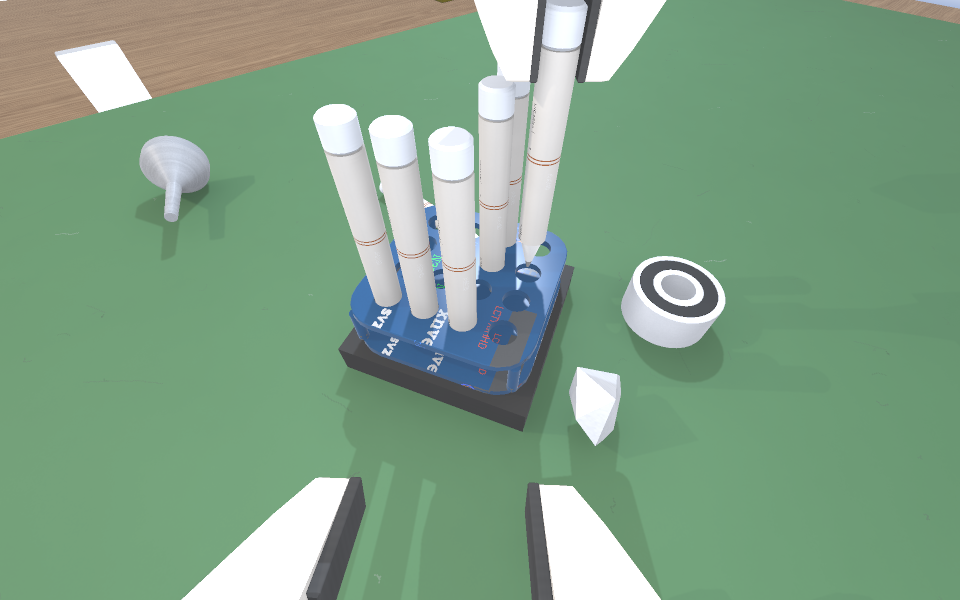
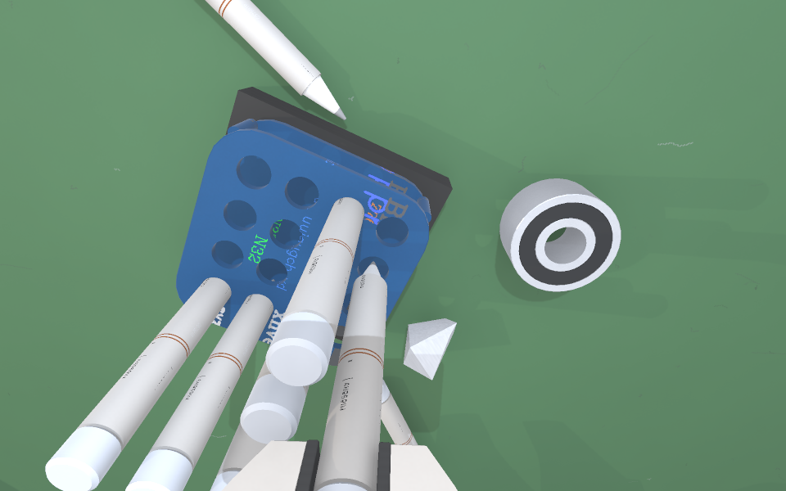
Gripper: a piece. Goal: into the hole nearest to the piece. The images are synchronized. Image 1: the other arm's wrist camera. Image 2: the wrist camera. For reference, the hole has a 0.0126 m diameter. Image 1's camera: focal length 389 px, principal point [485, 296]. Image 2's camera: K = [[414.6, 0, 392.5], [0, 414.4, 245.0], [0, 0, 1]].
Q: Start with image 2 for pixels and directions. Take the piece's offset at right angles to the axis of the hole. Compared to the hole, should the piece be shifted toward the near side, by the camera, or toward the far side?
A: Toward the far side, 3.7 mm.
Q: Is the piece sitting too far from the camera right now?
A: No
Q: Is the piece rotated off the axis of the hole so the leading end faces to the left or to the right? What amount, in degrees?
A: Left, 0.5°
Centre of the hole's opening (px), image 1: [528, 272]
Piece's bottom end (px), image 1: [527, 266]
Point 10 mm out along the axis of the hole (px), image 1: [530, 257]
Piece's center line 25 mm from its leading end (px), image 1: [533, 226]
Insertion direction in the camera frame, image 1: [-0.01, 0.63, 0.77]
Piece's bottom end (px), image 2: [373, 262]
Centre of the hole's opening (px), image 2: [373, 270]
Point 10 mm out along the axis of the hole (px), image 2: [371, 283]
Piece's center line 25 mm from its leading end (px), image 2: [369, 297]
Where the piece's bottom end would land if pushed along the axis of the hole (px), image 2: [373, 262]
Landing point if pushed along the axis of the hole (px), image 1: [527, 266]
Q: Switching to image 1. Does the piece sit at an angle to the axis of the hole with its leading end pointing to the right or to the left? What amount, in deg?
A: Left, 0.6°
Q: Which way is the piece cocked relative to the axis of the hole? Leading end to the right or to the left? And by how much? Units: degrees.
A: Left, 0.6°
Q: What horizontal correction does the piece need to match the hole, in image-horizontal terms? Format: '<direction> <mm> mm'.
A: right 0.7 mm
